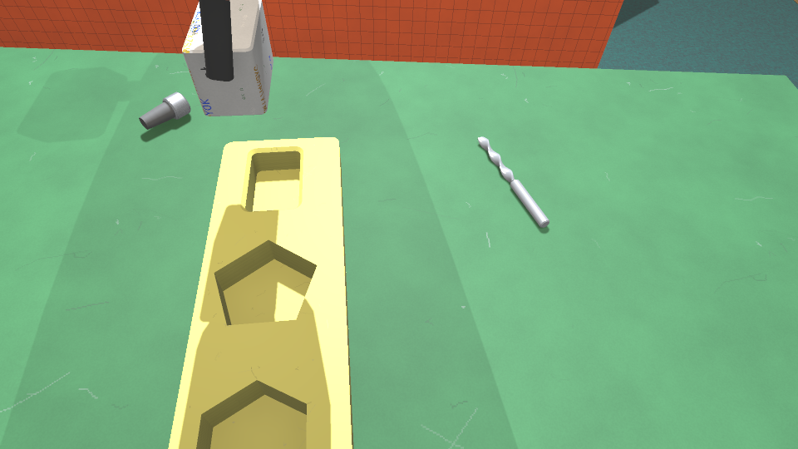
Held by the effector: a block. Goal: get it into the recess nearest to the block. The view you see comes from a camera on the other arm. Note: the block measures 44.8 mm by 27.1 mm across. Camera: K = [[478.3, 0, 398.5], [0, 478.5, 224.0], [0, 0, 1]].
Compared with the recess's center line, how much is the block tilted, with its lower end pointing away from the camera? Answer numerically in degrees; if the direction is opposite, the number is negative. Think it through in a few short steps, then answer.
If it were straight, the block would be seen about 57° from end-on
It's seen about 57° from end-on
Its back end leans 57 - 57 = 0°
So: 0
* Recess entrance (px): [273, 177]
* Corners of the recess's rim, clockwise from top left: [251, 150], [300, 148], [298, 206], [243, 209]
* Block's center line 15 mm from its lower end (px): [233, 57]
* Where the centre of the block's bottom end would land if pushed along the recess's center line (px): [265, 177]
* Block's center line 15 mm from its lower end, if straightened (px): [233, 57]
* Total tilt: 0°
